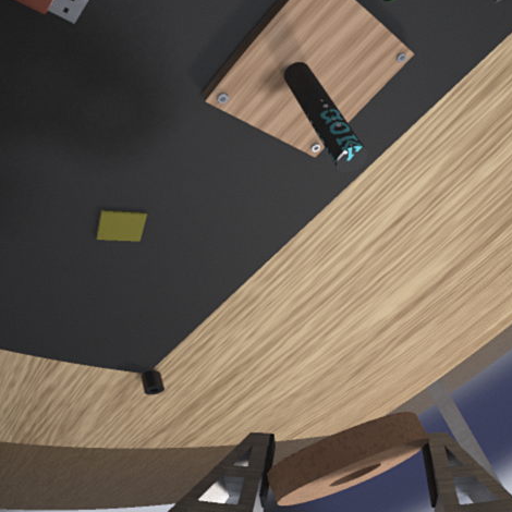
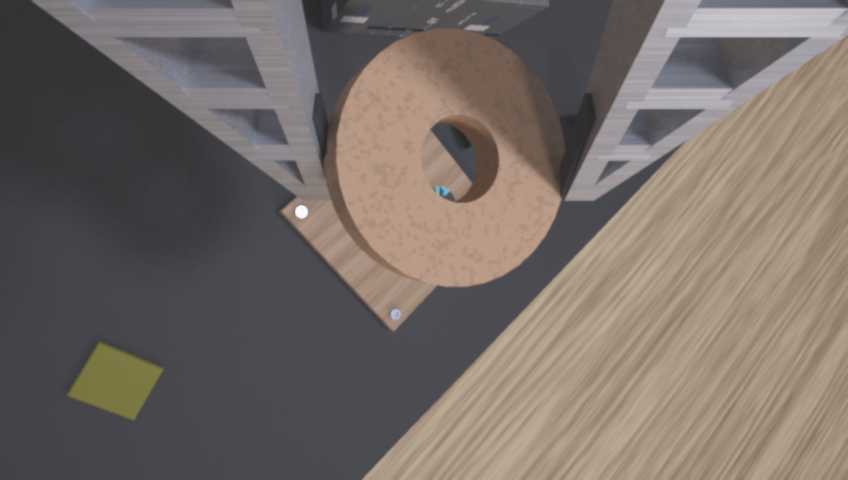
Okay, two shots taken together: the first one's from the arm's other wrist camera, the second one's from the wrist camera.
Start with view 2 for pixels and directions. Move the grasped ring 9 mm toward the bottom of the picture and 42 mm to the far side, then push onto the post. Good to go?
Yes. It's already straight, so go ahead.
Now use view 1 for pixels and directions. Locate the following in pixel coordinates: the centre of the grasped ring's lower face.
x=342, y=448
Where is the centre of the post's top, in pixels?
x=352, y=159
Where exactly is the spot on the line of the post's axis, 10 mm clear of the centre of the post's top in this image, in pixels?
x=364, y=178
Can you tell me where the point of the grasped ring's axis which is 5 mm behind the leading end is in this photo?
x=351, y=467
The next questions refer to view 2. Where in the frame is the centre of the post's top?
x=439, y=204
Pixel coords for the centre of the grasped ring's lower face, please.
x=440, y=163
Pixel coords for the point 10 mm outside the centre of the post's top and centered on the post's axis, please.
x=453, y=204
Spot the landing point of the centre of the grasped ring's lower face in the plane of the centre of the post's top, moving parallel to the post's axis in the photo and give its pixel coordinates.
x=313, y=190
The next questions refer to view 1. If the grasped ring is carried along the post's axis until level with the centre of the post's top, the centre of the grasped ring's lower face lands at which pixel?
x=234, y=187
